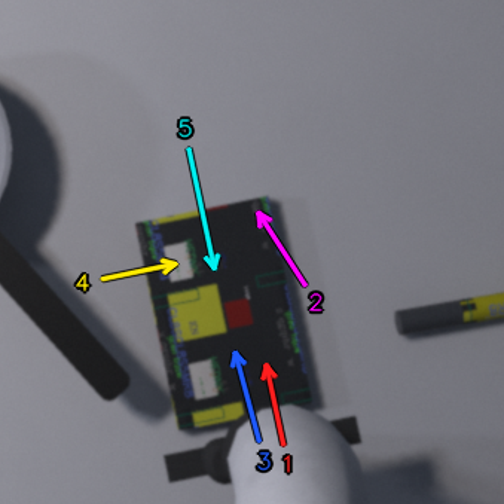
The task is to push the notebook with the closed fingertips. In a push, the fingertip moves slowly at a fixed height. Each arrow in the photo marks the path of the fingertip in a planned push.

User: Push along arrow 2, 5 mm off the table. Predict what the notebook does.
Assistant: It slides, and turns counterclockwise by about 10° (seen from above).
